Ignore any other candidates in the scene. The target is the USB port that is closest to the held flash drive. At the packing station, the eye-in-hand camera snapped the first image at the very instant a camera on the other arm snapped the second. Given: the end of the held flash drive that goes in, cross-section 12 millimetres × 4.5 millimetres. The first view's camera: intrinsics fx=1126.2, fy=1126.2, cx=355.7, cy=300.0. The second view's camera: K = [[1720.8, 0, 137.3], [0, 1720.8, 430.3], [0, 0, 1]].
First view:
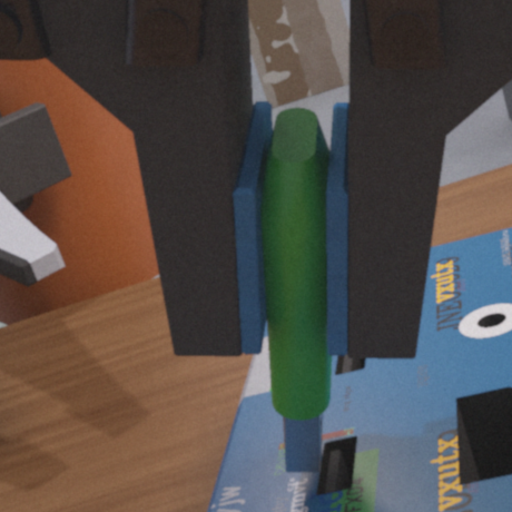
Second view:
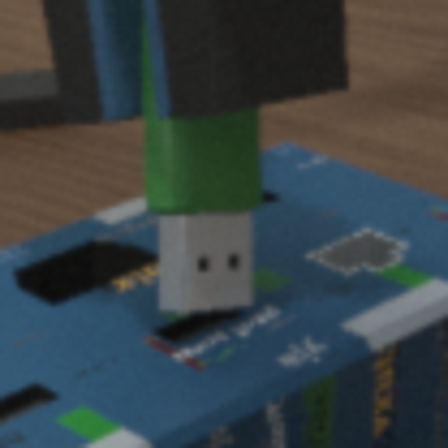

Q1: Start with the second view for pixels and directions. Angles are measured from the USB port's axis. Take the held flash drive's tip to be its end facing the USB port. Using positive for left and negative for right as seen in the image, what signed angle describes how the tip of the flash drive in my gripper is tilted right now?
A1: -2°
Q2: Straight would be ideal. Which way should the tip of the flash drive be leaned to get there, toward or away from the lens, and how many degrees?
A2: Away from the lens, 23°
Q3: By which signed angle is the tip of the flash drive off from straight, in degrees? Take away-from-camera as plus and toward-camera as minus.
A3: -23°
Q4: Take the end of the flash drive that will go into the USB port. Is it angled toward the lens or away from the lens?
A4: Toward the lens
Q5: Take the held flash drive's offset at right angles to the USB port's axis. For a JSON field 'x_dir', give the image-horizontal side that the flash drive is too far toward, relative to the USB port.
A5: right
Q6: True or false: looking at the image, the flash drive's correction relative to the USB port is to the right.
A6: False
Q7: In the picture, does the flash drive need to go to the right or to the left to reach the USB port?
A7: It needs to go to the left.
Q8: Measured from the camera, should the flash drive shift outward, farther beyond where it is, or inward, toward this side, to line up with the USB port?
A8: Outward
